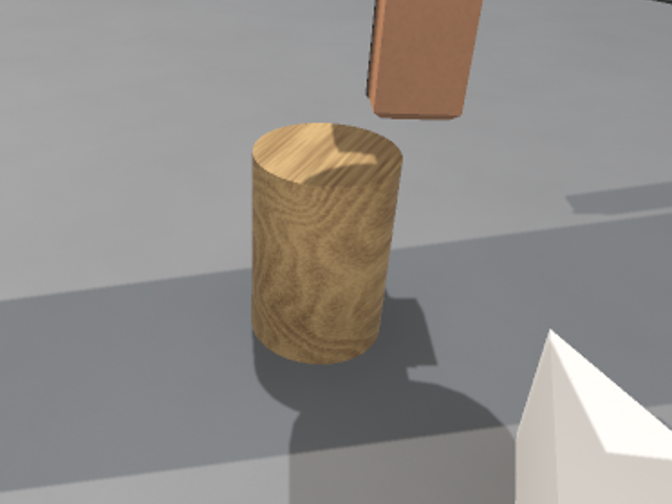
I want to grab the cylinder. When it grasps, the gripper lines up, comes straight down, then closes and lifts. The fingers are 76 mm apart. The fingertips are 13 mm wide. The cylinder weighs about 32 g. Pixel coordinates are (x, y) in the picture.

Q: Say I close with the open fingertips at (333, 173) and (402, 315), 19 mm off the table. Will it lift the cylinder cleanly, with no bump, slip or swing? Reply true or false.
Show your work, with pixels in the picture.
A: Way in: clear.
The fingers overlap it by 33 mm from their tips.
They only catch its edge, so the first finger pushes it aside.
Answer: false
